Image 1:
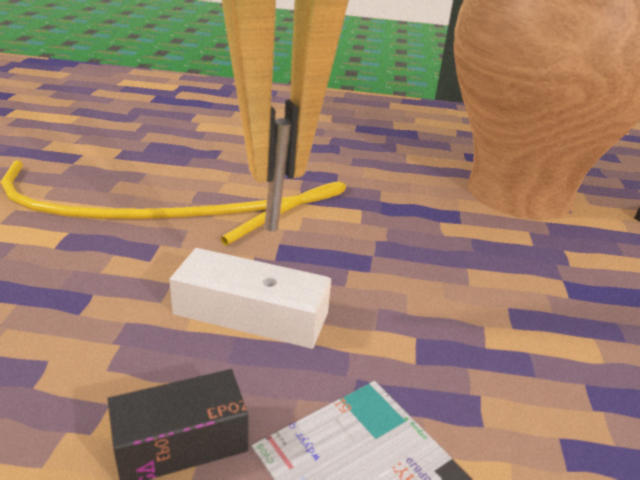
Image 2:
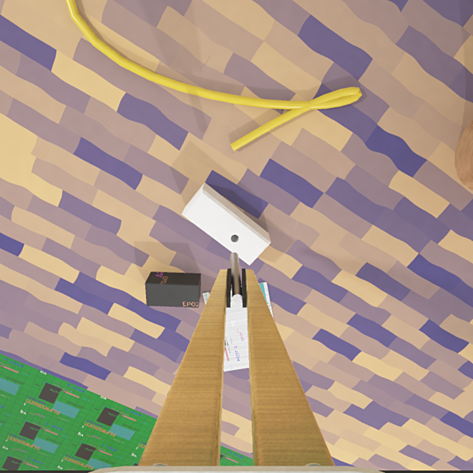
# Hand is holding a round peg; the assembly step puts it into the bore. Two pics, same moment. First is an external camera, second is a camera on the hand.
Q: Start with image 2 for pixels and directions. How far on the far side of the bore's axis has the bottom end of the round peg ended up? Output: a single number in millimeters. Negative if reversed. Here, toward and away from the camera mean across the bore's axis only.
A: 0.9
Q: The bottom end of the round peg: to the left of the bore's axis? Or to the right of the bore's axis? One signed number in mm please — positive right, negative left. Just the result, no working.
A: -0.3
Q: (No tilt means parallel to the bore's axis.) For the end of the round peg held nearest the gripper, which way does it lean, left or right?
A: right
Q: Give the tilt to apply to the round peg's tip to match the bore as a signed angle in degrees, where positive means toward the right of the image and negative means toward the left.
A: +3°
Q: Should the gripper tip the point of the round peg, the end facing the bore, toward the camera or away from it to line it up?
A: Away from it
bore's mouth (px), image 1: x=269, y=282
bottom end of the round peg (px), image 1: x=271, y=227
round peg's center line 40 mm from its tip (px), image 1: x=282, y=132
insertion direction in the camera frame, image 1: [-0.07, 0.83, 0.55]
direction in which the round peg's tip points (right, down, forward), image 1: [-0.14, 0.79, 0.59]
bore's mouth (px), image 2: x=234, y=238
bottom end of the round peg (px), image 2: x=234, y=255
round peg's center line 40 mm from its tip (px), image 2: x=237, y=294
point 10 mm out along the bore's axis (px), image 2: x=234, y=244
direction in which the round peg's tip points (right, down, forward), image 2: [-0.05, -0.45, 0.89]
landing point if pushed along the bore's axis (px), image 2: x=234, y=239
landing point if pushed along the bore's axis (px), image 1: x=269, y=283
